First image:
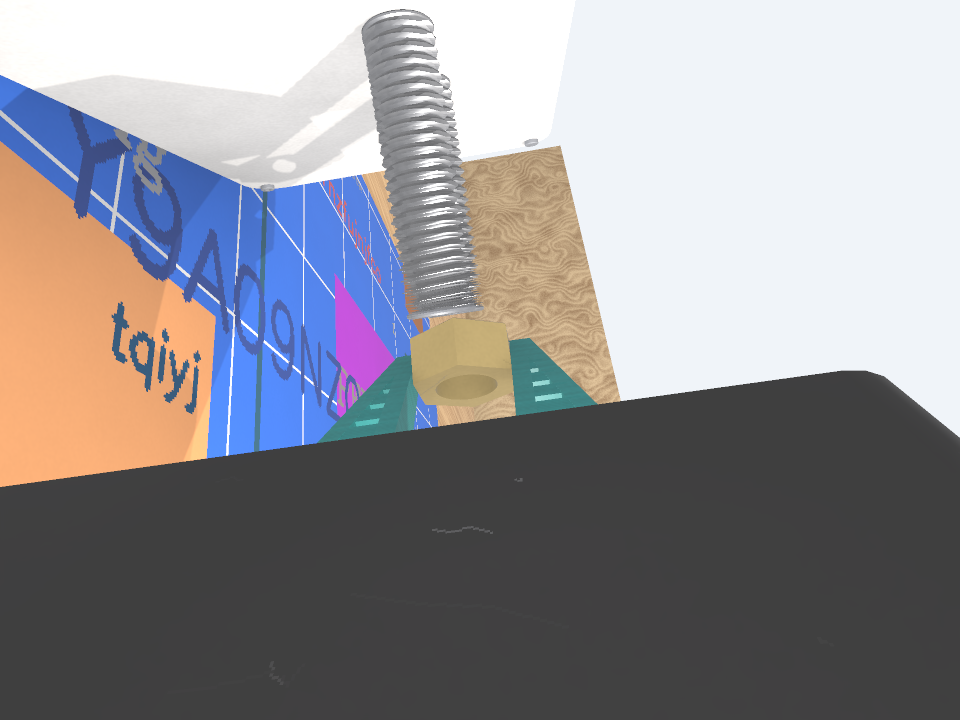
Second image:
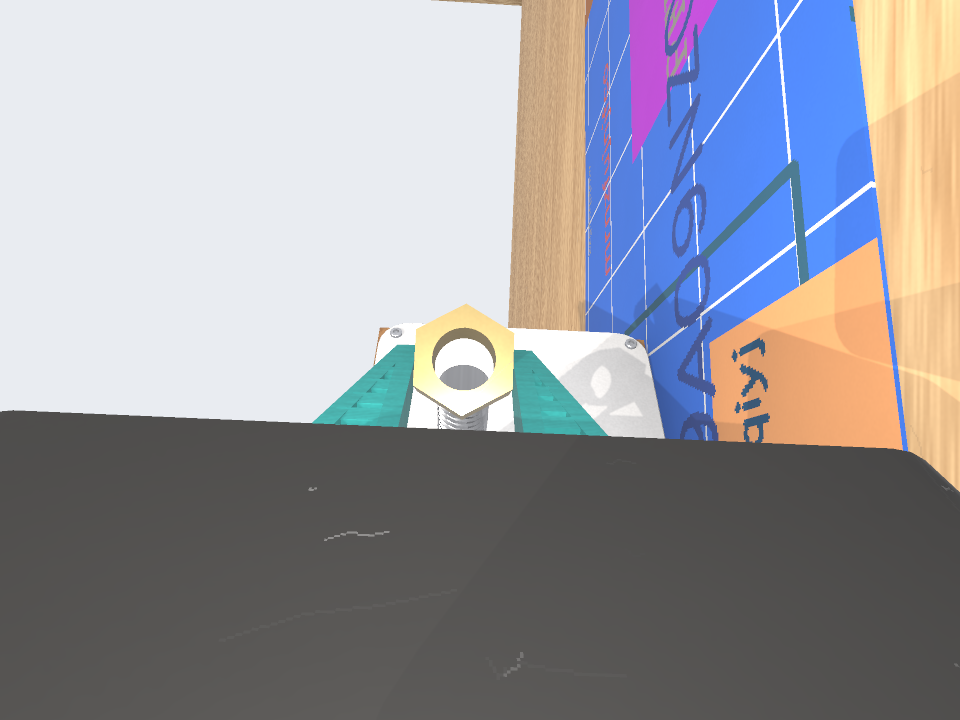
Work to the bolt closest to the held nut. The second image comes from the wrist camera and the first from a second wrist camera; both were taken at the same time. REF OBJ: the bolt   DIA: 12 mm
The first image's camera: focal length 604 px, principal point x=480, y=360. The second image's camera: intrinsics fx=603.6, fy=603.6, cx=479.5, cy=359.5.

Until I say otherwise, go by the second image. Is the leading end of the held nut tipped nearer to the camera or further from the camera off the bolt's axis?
further
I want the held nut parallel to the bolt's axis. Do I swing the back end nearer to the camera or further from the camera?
further
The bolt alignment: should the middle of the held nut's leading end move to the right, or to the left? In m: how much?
0.0002 m right
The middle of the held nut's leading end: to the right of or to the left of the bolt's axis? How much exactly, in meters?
0.0002 m left
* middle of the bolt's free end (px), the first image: x=456, y=314
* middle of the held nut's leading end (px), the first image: x=461, y=342
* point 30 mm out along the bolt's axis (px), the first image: x=478, y=456
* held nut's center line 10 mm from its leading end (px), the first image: x=466, y=386
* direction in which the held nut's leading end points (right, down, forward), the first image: [-0.11, -0.90, 0.43]
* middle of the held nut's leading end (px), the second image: x=464, y=367
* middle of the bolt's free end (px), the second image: x=464, y=384
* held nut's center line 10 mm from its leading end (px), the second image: x=464, y=359
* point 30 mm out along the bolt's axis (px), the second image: x=469, y=283
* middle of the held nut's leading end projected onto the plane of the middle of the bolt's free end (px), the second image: x=463, y=384
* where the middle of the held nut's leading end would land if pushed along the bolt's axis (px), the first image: x=457, y=313
